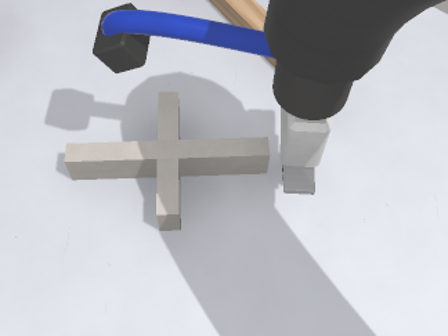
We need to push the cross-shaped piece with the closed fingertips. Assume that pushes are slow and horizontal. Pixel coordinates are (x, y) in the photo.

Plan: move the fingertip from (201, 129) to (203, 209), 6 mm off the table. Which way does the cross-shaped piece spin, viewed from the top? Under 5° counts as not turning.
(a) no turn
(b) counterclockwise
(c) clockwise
c
